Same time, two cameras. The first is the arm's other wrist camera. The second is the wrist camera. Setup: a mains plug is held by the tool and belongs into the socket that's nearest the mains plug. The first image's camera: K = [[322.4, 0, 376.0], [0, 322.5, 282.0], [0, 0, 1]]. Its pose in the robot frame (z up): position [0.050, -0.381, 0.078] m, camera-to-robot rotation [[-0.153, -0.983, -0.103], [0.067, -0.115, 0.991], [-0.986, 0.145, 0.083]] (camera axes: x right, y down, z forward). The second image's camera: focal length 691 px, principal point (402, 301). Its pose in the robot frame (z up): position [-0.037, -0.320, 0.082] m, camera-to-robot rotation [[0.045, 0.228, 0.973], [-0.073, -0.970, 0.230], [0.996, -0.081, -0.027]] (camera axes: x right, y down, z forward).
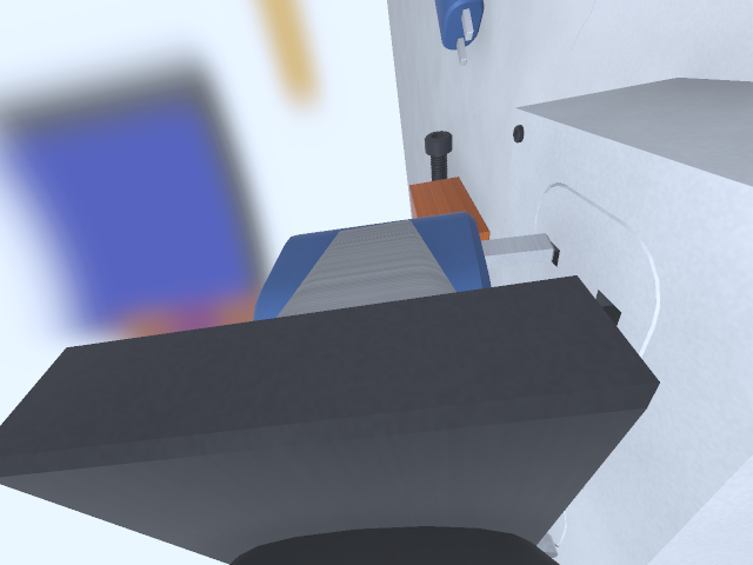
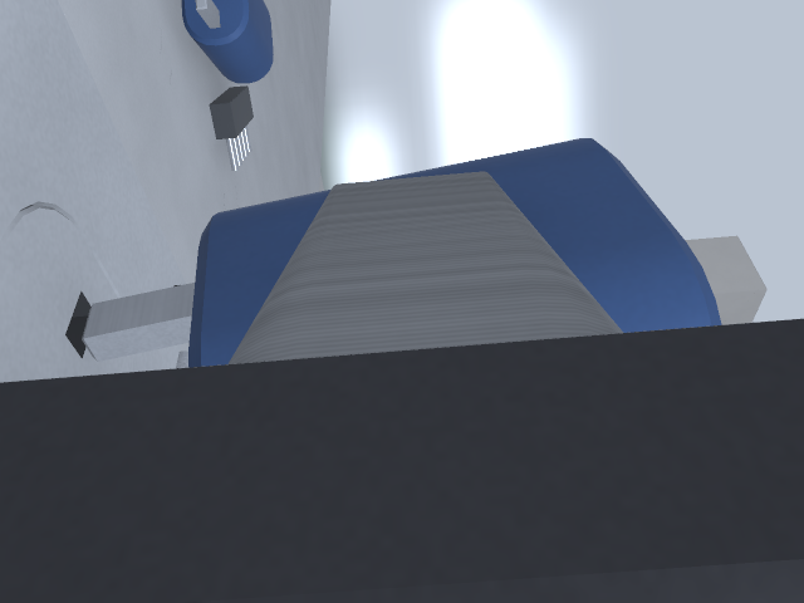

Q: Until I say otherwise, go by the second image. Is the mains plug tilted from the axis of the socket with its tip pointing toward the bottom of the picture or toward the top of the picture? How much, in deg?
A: 8° down
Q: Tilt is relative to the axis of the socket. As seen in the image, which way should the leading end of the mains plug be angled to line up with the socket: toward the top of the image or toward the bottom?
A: top
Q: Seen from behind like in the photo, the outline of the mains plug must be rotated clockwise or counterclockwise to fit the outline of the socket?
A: counterclockwise
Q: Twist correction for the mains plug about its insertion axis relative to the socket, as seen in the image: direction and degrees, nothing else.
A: counterclockwise 7°
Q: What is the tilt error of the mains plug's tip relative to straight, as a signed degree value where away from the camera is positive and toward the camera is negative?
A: -3°
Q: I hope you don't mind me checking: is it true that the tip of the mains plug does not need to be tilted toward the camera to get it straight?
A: Yes
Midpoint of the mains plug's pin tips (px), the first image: (565, 278)
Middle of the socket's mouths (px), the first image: (575, 277)
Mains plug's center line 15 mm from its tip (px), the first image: (492, 284)
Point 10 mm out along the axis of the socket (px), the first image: (527, 284)
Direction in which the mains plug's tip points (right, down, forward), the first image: [0.97, -0.10, -0.22]
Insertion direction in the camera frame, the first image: [0.99, -0.15, -0.08]
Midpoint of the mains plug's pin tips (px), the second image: (73, 401)
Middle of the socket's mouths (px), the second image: (55, 401)
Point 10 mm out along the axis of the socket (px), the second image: (145, 394)
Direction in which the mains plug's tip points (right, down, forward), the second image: [-0.98, 0.21, -0.04]
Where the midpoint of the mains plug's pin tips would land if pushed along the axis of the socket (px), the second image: (55, 402)
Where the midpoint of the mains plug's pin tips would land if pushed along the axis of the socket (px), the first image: (575, 276)
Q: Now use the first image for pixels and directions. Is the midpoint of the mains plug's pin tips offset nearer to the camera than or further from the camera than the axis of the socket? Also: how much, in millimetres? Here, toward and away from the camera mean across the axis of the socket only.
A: 0 mm
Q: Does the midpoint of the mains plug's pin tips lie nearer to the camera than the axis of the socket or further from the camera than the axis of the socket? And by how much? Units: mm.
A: 0 mm
